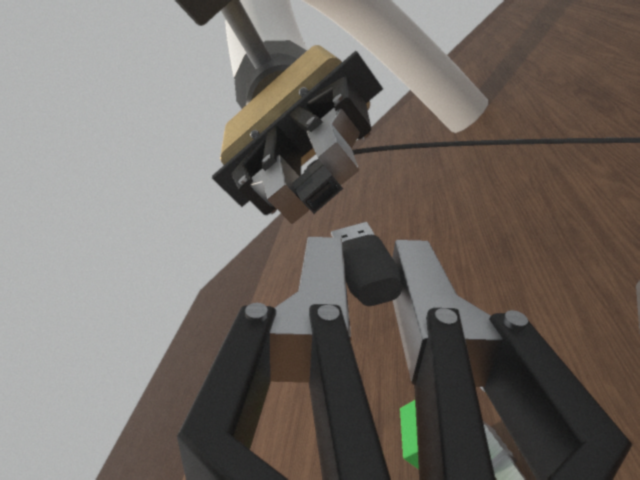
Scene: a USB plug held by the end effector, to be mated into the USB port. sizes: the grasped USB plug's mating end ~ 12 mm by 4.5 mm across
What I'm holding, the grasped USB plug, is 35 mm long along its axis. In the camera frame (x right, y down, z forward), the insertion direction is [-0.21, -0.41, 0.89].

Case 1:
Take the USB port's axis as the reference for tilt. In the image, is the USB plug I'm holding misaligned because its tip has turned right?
Yes
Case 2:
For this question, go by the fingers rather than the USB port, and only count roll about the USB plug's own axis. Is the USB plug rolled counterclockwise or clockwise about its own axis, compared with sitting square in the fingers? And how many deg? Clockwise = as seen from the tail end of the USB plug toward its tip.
counterclockwise, 15 deg
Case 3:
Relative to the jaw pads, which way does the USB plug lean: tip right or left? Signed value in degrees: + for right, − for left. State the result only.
-8
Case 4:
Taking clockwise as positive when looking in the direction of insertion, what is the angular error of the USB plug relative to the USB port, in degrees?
27°
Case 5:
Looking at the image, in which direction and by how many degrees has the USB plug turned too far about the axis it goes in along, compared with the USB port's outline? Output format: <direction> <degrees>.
clockwise 27
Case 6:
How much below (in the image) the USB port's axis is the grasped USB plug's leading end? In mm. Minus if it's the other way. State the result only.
2.8
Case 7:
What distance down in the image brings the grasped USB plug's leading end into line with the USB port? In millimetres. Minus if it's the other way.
-2.8
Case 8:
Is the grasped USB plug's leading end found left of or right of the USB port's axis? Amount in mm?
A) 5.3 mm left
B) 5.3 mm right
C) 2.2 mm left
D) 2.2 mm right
D
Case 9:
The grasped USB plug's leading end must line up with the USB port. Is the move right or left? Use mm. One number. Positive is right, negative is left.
-2.2
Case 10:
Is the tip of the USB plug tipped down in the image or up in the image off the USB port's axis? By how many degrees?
up, 1 deg
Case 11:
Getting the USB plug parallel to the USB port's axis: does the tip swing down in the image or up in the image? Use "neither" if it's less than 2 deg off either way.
neither
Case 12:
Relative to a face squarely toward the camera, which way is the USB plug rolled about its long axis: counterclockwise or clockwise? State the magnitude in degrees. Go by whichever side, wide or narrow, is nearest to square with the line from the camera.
clockwise, 13 deg
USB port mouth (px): [322, 194]
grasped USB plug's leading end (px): [350, 232]
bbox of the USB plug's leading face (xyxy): [330, 221, 369, 243]
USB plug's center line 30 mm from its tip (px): [375, 281]
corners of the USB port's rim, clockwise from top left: [306, 201], [331, 179], [339, 188], [314, 210]
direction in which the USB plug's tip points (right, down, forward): [-0.15, -0.43, 0.89]
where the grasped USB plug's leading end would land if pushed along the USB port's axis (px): [328, 201]
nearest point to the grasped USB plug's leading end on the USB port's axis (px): [343, 225]
